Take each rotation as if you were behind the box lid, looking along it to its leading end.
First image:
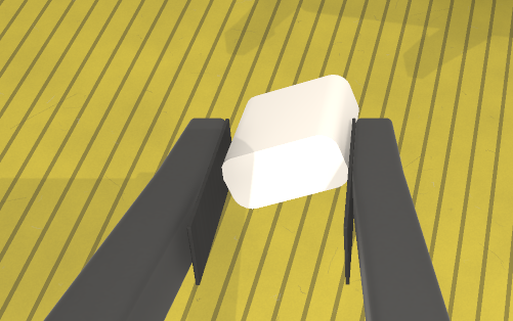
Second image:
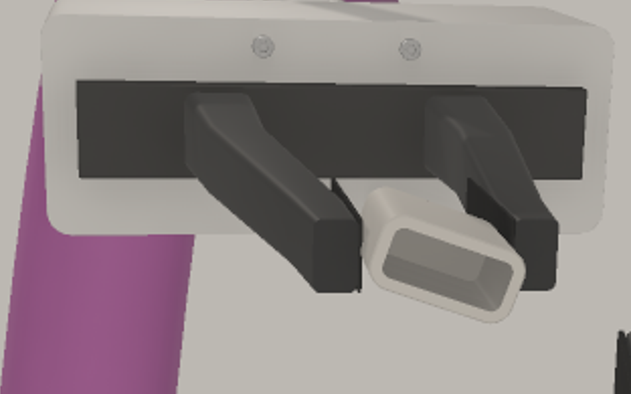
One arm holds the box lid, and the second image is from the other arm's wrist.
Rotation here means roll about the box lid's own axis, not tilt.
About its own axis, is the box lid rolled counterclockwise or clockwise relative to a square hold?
Counterclockwise
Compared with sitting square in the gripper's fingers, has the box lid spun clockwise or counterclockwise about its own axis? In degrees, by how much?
19° counterclockwise
